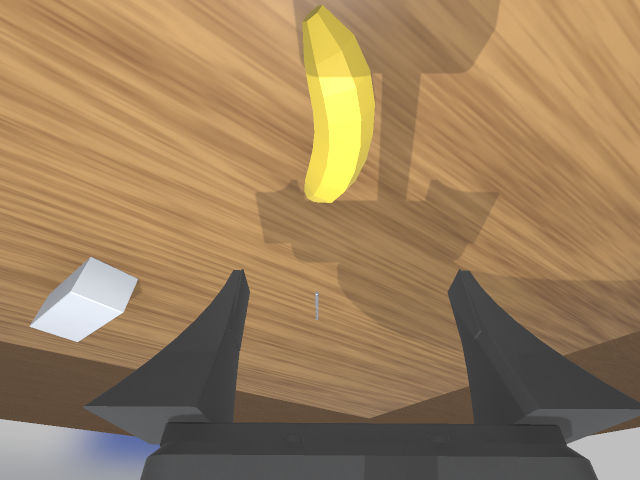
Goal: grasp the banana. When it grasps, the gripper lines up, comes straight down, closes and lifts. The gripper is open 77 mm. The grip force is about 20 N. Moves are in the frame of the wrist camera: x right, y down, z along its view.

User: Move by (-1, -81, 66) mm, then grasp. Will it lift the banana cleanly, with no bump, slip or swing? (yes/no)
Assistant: yes

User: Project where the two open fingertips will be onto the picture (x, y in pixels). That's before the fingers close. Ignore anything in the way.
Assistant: (269, 124) and (405, 124)

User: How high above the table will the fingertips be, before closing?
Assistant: 12 mm
